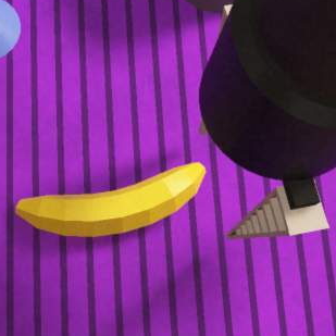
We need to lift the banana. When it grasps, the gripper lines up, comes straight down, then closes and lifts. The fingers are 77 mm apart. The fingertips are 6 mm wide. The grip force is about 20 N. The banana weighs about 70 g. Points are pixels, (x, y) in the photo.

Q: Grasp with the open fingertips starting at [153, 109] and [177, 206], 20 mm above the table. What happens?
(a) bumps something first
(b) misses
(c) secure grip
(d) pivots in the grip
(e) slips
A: e
